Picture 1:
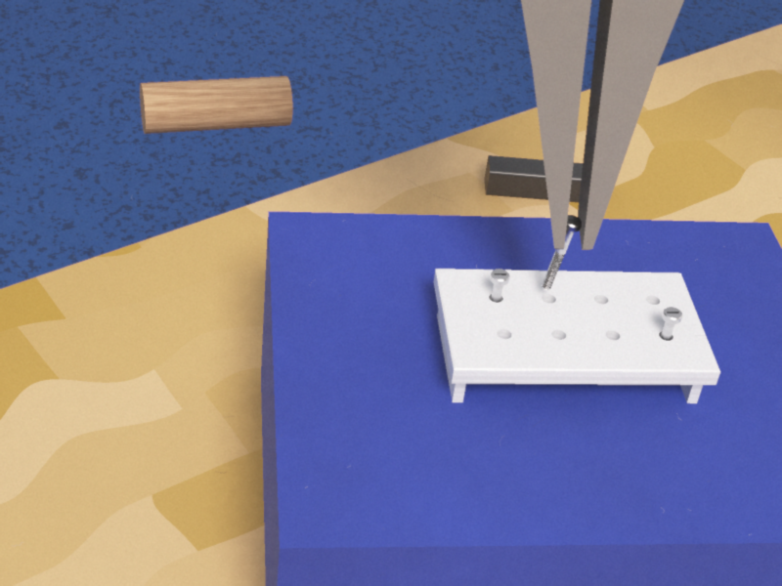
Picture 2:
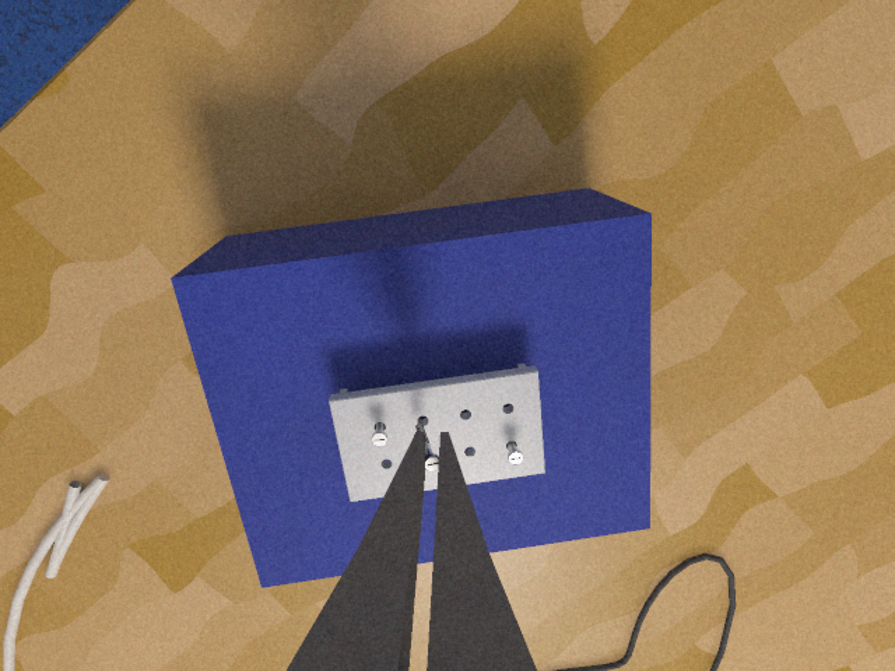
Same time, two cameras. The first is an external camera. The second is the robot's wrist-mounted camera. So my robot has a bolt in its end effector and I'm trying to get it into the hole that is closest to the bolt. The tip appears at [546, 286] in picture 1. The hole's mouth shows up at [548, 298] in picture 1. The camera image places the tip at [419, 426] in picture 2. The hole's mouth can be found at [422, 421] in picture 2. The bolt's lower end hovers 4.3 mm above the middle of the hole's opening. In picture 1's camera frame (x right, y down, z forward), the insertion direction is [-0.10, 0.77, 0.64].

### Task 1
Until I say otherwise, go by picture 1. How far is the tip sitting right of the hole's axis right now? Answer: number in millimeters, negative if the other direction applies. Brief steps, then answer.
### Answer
Tip at [546, 286], hole at [548, 298]
Gap along the axis ≈ 4.3 mm
Pushed straight in, it lands at [543, 297]
Its miss has a component of 5.1 px left
Scale that way ≈ 3.39 px/mm
Offset = 5.1 / 3.39 = 1.5 mm
Answer: -1.5
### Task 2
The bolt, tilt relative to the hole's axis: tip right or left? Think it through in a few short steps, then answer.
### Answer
Tip at [546, 286]
20 mm back along its center line: [567, 234]
If it were straight, that would be at [558, 233]
The difference has a component of 9.2 px right
At about 3.52 px/mm, that's 9.2 / 3.52 = 2.6 mm
Its back end leans asin(2.6 / 20) = 7° that way, so its tip points left
Answer: left
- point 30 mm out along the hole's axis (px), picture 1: [567, 218]
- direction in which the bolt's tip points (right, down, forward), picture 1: [-0.23, 0.75, 0.63]
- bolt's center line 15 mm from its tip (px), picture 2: [426, 447]
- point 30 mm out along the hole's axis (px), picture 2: [426, 465]
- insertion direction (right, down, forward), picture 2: [-0.08, -0.35, 0.93]
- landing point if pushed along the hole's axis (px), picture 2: [418, 420]
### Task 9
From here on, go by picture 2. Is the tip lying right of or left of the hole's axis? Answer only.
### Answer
left
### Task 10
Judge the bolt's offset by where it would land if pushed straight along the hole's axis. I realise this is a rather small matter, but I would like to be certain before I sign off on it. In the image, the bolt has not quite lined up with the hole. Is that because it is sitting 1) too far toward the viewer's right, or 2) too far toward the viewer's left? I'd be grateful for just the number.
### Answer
2
